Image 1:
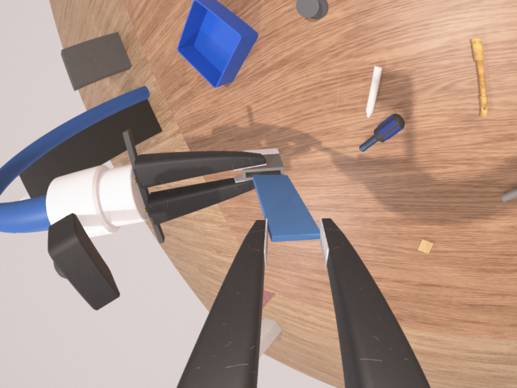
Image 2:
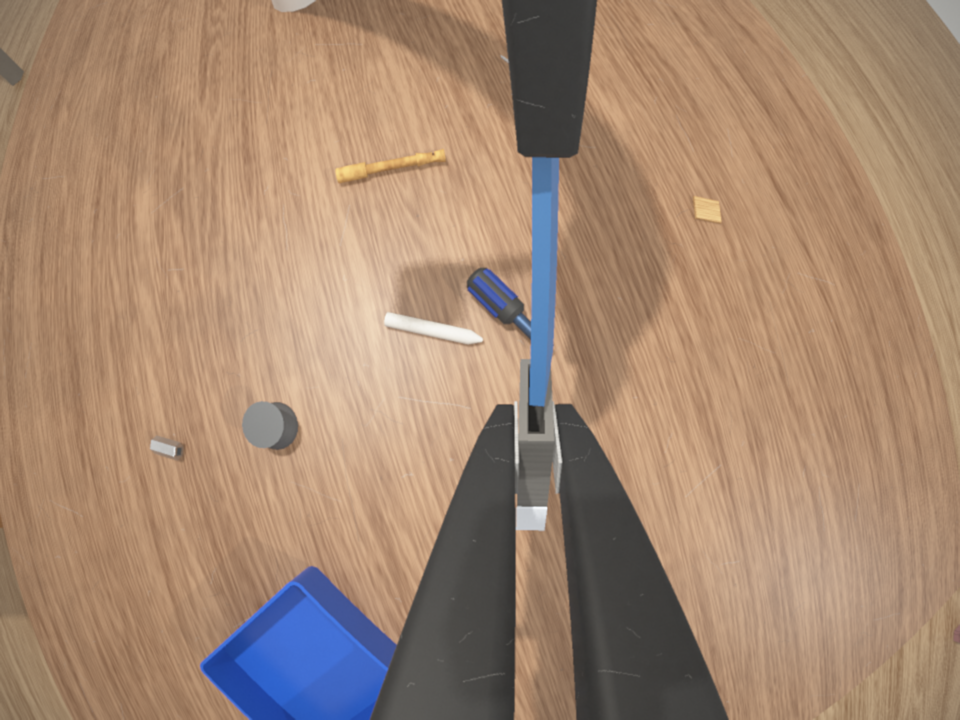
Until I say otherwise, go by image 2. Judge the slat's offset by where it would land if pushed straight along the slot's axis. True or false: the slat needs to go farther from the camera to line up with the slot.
False

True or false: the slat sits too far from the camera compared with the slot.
True

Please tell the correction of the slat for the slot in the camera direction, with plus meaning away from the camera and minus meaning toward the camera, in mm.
-6.3 mm

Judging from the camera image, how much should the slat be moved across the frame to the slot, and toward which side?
1.8 mm toward the left

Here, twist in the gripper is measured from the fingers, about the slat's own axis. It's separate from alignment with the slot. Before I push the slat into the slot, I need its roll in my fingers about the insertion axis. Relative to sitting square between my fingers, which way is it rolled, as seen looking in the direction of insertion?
Clockwise

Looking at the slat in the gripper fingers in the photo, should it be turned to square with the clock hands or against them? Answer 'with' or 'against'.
against

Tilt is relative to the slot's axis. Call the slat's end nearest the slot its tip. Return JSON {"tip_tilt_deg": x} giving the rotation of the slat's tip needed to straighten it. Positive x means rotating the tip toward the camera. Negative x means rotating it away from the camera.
{"tip_tilt_deg": -6.1}

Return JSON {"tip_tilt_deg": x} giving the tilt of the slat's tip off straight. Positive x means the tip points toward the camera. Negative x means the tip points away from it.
{"tip_tilt_deg": 6.1}

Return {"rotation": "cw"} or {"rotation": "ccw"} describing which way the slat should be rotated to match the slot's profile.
{"rotation": "ccw"}
